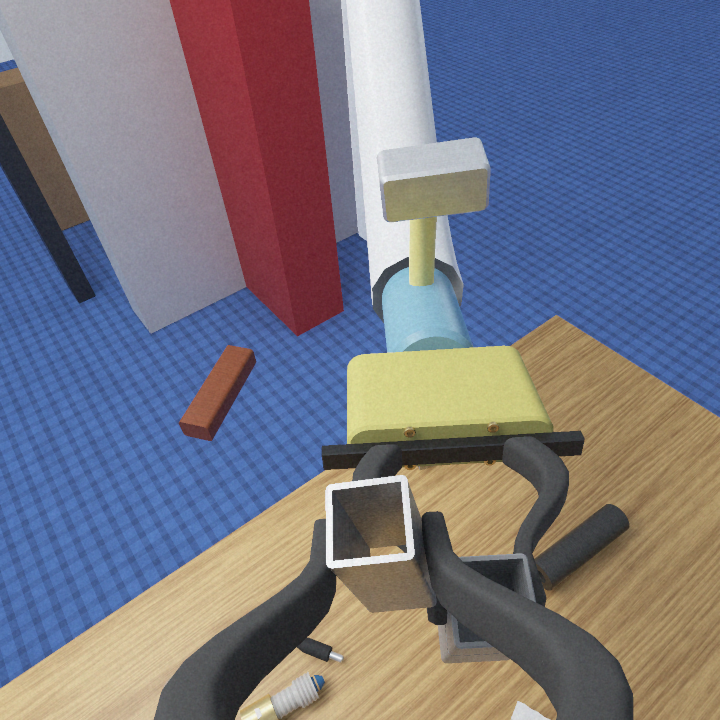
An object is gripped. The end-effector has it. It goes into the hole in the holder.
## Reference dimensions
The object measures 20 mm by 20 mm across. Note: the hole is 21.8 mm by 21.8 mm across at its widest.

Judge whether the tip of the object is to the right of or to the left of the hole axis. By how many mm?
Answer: 27 mm left

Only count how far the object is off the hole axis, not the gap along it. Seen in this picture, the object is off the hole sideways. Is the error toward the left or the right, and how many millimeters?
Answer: Toward the left, 27 mm

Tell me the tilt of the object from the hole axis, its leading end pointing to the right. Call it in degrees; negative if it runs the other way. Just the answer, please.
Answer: 9

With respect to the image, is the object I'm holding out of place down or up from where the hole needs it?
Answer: up

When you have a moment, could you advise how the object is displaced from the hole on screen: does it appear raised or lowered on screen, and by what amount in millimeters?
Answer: Raised, 7 mm

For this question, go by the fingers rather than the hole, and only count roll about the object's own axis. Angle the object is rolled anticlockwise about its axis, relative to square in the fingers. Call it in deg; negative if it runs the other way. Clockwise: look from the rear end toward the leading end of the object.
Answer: 0

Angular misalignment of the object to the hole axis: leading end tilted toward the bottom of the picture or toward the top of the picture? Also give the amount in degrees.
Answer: 3 degrees down
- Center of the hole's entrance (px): (492, 599)
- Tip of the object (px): (399, 574)
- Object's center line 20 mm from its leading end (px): (387, 553)
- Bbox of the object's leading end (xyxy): [364, 536, 437, 613]
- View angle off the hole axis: 13 degrees
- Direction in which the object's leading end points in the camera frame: [0.21, 0.56, 0.80]

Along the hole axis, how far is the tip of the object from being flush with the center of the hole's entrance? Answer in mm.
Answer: Unclear from nearly end-on: roughly 0 to 10 mm. A look from the side would help.
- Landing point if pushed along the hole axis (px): (399, 575)
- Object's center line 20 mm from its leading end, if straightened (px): (400, 557)
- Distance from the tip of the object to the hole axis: 28 mm
